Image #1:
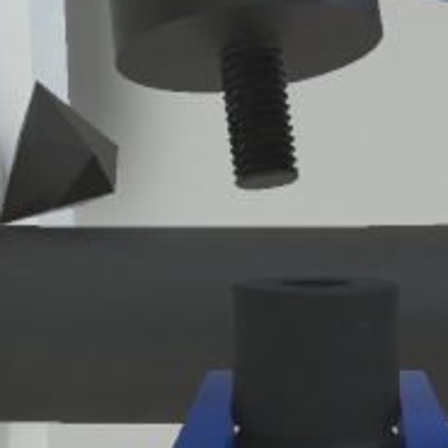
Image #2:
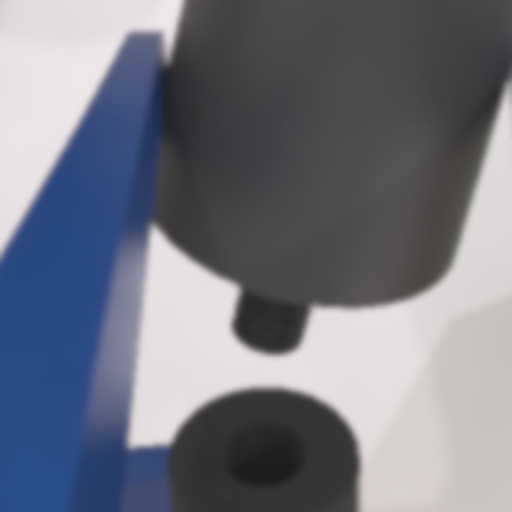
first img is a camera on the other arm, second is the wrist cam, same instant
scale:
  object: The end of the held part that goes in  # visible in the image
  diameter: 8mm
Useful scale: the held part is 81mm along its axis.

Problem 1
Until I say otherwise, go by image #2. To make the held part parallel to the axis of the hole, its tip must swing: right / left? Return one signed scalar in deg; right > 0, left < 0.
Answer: +13
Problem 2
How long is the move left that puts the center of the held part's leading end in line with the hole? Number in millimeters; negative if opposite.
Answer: +0.6
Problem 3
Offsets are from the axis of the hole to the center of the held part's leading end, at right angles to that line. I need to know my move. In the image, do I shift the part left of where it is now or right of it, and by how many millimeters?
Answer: Left of it, 0.6 mm
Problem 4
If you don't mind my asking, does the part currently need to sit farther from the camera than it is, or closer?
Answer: closer
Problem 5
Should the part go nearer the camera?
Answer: Yes
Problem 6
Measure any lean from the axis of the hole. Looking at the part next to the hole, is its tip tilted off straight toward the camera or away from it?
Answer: Its tip is tilted off toward the camera.
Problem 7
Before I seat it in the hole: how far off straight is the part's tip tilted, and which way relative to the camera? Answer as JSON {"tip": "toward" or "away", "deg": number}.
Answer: {"tip": "toward", "deg": 7}
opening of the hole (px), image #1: (315, 283)
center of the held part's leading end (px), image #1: (267, 182)
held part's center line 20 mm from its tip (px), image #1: (245, 18)
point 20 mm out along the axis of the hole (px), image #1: (315, 113)
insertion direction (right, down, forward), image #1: [0.00, 0.99, 0.17]
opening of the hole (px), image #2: (264, 454)
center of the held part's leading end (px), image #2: (266, 333)
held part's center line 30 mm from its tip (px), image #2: (332, 87)
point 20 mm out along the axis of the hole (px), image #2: (259, 316)
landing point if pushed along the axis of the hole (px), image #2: (268, 413)
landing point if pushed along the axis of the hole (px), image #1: (267, 283)
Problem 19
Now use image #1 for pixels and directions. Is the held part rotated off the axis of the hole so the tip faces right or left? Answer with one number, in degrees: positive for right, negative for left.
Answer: +7
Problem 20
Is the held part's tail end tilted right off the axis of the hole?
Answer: no
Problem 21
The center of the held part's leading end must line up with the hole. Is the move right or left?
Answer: right
